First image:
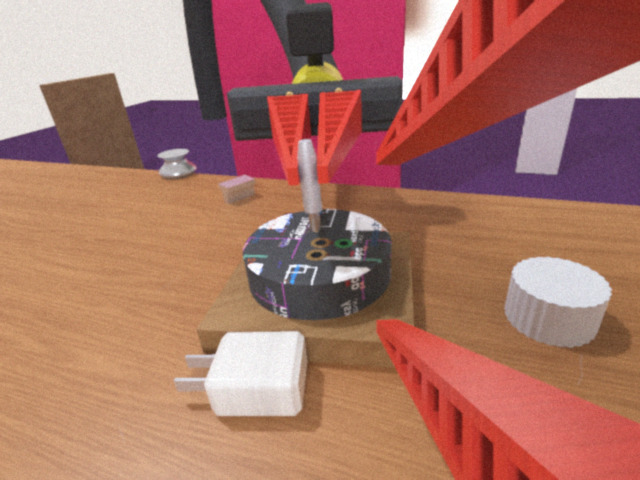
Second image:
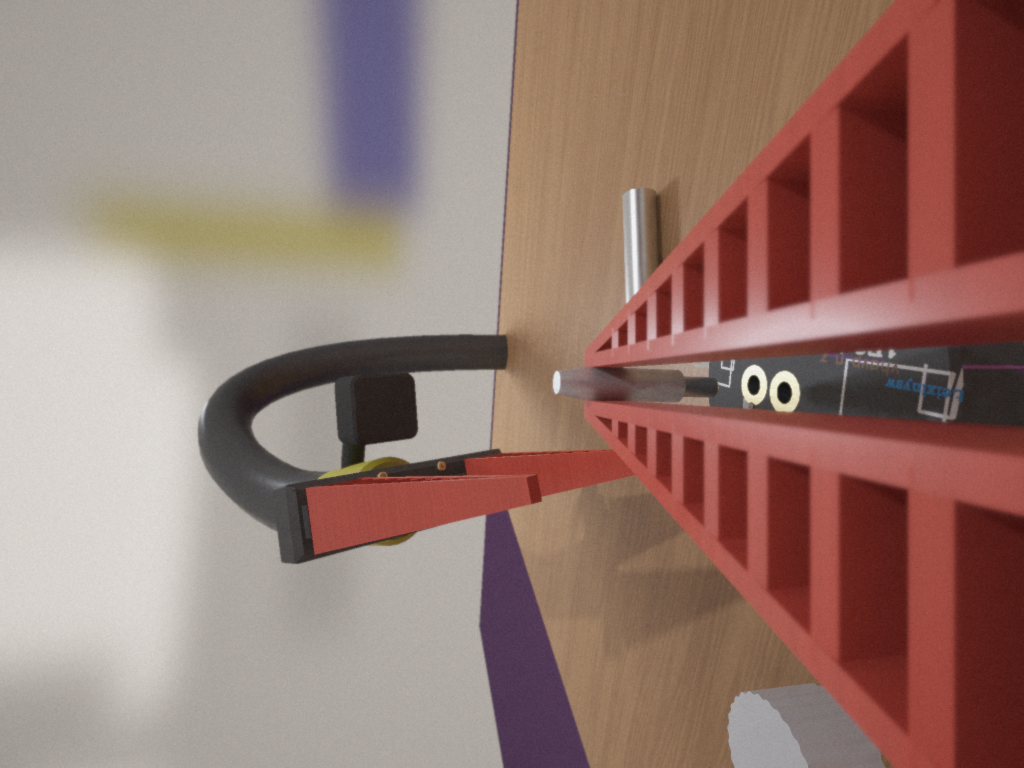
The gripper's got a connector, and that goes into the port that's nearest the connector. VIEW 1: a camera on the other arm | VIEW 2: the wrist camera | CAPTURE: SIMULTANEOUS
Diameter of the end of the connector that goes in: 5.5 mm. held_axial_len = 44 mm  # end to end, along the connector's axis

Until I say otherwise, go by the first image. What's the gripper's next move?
Shift the connector 0.7 mm to the left and 1.6 mm toward the viewer. Then guide it straight in.
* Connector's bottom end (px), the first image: [315, 230]
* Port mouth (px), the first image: [316, 254]
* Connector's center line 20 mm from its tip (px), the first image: [311, 192]
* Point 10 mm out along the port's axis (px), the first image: [314, 237]
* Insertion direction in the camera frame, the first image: [0.07, 0.87, 0.49]
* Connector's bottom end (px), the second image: [714, 387]
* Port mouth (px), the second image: [753, 385]
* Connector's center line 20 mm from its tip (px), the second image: [644, 385]
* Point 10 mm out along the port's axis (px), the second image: [720, 385]
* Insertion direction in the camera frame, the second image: [0.98, 0.00, 0.20]
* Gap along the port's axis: 12.8 mm
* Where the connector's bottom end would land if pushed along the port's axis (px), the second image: [757, 387]
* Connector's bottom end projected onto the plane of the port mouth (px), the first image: [317, 253]
